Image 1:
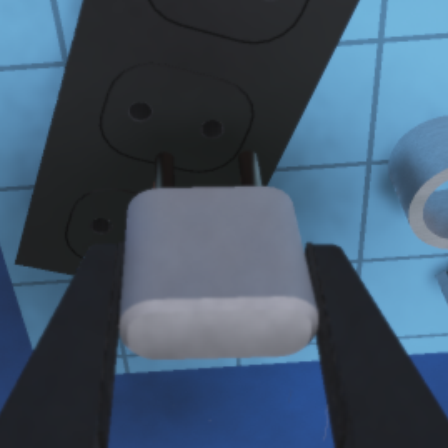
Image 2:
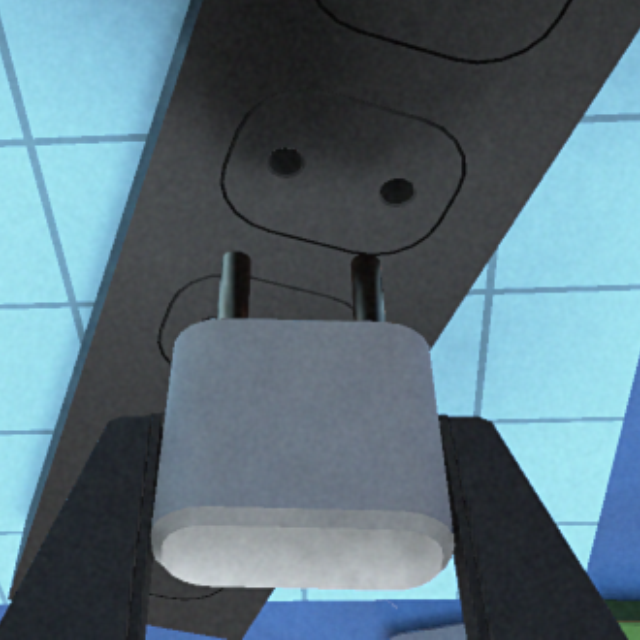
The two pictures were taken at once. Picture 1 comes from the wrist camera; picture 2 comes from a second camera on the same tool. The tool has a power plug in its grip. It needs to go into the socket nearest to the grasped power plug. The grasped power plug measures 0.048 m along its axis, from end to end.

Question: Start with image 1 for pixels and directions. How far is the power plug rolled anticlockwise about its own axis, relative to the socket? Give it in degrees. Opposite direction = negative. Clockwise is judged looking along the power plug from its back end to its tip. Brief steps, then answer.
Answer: Across its tip, its midline runs from [155, 158] to [256, 156]
Matched to the socket, that would run from [157, 145] to [253, 168]
So it's rolled about 18° anticlockwise
Answer: 18
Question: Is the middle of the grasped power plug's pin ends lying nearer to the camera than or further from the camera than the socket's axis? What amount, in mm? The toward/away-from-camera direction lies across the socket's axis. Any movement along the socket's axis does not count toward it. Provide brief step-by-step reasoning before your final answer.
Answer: Image 1: tip at [206, 157], socket at [176, 120]
Image 2: tip at [300, 260], socket at [342, 178]
Let g be the gap along the axis, d the offset away from image 1's camera, and s the offset to the right in image 1
s ≈ 6.7 mm
In image 1 it looks 8.4 mm out along the axis: 0.58 g + 0.81 d - 0.03 s = 8.4
In image 2 it looks 11.8 mm out along the axis: 0.64 g - 0.77 d - 0.04 s = 11.8
Solving: g = 17.0 mm, d = -1.5 mm
Answer: Nearer, 1.5 mm
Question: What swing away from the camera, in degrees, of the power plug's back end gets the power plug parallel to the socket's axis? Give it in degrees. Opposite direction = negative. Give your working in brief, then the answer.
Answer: If it were straight, the power plug would be seen about 39° from end-on
It's seen about 39° from end-on
Its back end leans 39 - 39 = 0°
Answer: 0
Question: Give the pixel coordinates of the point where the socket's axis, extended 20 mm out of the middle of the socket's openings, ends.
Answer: [177, 172]
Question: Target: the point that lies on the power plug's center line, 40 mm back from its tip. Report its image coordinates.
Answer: [216, 298]
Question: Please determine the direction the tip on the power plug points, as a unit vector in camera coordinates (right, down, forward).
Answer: [-0.03, -0.54, 0.84]
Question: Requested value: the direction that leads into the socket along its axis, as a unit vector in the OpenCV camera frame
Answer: [-0.03, -0.54, 0.84]
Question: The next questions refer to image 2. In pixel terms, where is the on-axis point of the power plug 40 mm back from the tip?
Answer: [301, 498]
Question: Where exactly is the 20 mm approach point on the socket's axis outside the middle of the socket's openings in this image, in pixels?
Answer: [347, 266]
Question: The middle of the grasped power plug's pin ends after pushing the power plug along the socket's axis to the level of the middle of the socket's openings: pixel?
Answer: [300, 186]
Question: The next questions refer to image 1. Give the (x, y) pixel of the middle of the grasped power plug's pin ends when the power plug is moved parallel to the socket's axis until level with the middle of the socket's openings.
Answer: [202, 114]
